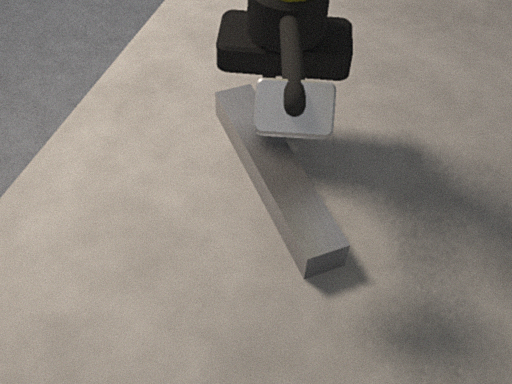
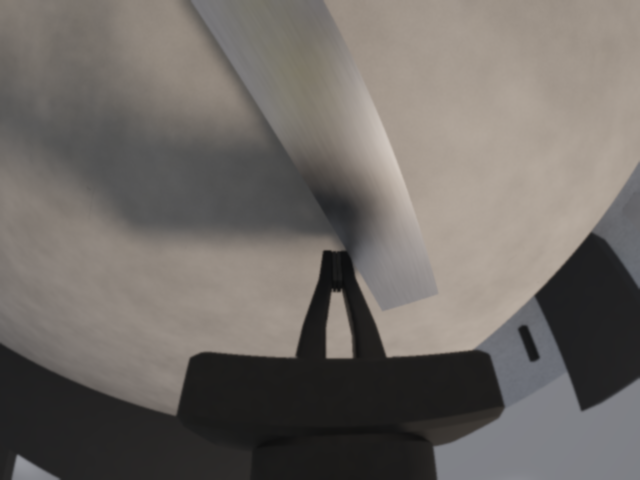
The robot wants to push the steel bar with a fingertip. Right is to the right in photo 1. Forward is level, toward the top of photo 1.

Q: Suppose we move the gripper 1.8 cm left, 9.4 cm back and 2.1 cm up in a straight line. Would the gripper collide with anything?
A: Yes
